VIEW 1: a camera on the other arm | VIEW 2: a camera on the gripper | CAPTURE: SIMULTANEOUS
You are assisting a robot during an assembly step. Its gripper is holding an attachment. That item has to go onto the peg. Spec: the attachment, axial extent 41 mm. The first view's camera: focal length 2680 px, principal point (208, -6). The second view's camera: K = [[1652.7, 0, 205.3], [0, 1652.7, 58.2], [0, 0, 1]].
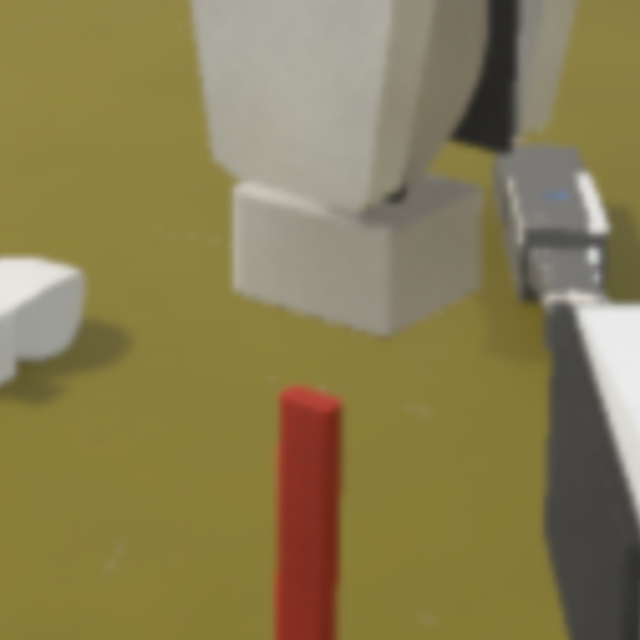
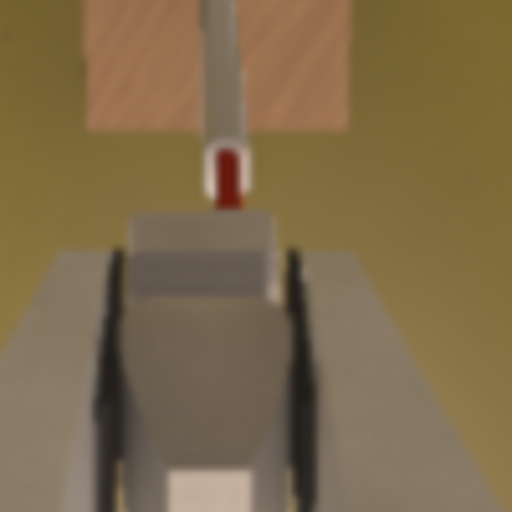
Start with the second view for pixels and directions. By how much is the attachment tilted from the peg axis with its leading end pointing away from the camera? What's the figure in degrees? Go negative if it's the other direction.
0

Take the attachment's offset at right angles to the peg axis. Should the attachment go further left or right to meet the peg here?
right

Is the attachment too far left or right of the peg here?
left

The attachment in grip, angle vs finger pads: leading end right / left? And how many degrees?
1° left

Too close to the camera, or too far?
Too close.

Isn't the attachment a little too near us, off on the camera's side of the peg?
Yes
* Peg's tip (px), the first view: (311, 397)
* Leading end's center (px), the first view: (356, 290)
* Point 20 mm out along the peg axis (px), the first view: (316, 192)
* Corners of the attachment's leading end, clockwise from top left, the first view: (228, 291), (327, 244), (483, 289), (387, 341)
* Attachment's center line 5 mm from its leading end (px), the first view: (357, 239)
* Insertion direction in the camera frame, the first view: [-0.01, 0.96, 0.27]
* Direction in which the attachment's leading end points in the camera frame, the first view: [0.00, 0.96, 0.28]
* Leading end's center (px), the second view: (201, 286)
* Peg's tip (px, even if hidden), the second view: (231, 264)
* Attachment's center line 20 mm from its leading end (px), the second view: (204, 380)
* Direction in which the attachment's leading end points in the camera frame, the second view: [-0.02, -0.32, 0.95]
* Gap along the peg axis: 10 mm
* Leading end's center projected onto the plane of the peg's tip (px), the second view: (200, 247)
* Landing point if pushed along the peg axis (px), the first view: (353, 392)

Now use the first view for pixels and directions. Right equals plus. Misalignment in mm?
4 mm

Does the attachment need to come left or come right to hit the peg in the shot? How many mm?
Left, 4 mm

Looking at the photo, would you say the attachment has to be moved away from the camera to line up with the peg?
No

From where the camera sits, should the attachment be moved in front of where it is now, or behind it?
in front
